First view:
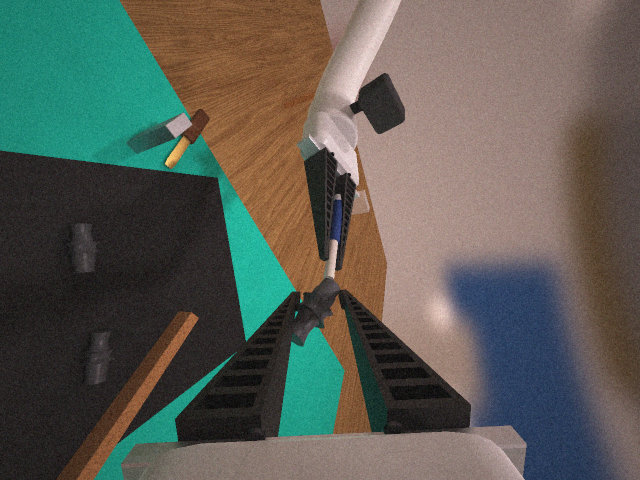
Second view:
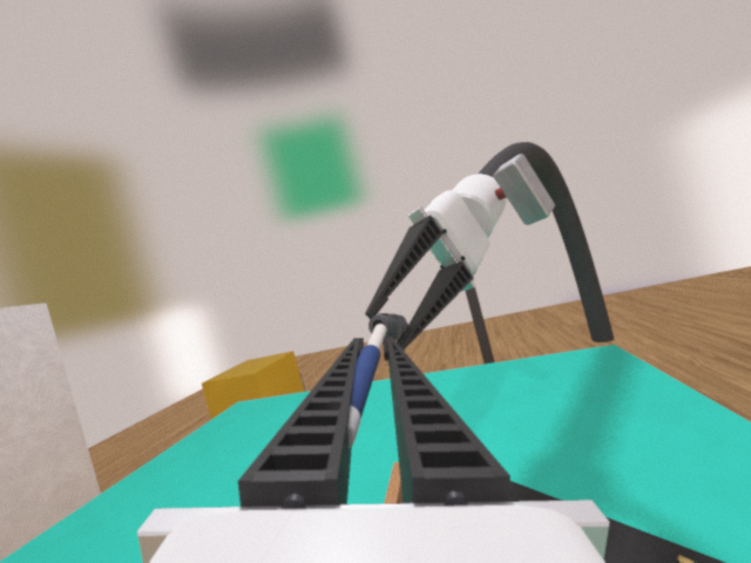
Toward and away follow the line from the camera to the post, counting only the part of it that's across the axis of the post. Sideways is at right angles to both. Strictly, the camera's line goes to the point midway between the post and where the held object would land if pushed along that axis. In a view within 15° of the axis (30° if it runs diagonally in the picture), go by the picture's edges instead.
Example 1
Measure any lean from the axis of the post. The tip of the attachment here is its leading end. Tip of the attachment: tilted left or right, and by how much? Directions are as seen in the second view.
Left by 22°
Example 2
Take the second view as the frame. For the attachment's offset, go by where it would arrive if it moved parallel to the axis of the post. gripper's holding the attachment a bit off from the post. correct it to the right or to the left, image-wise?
to the right
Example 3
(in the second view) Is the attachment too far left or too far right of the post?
left
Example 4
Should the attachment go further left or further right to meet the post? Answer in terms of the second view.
right
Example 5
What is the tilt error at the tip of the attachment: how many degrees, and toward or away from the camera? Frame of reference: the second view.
13° toward the camera
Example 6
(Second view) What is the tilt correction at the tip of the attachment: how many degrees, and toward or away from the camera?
13° away from the camera
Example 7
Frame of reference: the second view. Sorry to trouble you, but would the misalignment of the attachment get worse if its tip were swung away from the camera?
No
